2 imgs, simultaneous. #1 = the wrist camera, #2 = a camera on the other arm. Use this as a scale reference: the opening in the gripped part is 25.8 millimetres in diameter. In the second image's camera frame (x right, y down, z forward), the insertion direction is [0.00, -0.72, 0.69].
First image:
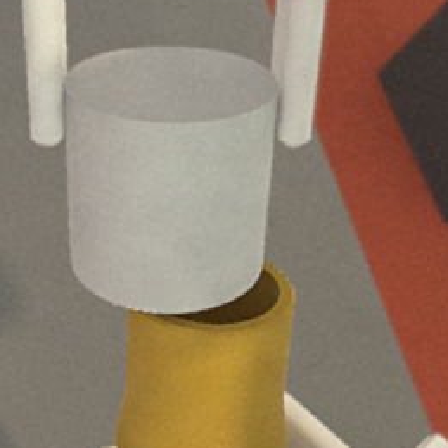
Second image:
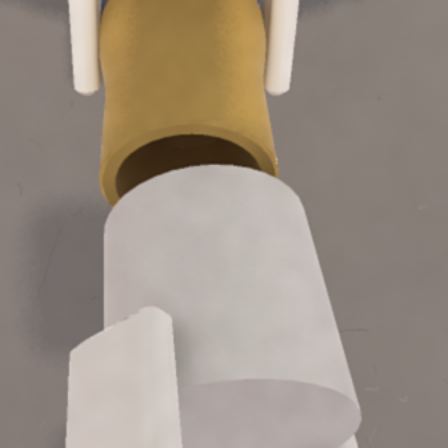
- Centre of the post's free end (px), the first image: (210, 285)
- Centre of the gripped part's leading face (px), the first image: (166, 257)
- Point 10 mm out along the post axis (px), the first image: (214, 225)
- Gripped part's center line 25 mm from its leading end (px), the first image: (170, 102)
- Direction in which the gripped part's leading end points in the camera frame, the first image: [0.00, 0.88, 0.48]
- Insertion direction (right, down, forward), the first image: [-0.02, 0.90, 0.43]
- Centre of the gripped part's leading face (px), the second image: (204, 231)
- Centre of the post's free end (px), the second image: (188, 184)
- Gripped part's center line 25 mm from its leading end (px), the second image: (227, 407)
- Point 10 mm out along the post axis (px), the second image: (191, 245)
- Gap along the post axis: 3.0 mm
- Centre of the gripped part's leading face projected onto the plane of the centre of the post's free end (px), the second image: (203, 214)
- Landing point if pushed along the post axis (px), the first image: (165, 274)
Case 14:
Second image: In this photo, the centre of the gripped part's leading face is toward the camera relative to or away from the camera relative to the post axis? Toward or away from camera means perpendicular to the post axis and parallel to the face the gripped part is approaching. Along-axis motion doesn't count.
Away
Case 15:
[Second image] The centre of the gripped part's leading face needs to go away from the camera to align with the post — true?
No
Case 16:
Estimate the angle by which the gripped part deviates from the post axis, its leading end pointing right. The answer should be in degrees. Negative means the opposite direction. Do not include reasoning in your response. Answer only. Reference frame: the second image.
-3
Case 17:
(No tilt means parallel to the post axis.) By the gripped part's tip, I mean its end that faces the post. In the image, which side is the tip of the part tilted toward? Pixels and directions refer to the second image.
Left
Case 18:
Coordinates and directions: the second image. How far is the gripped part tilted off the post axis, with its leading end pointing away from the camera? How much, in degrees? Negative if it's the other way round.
+1
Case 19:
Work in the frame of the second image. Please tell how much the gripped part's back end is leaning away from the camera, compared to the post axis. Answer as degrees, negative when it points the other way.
-1
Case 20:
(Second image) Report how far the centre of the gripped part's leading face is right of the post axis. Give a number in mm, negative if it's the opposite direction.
+1.8
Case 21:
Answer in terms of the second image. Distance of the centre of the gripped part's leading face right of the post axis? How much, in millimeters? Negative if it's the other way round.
+1.8
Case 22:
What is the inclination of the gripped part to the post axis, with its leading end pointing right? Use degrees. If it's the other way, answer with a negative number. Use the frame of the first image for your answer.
+1
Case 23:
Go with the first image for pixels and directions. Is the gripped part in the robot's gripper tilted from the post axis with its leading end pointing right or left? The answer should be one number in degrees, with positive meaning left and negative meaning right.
-1
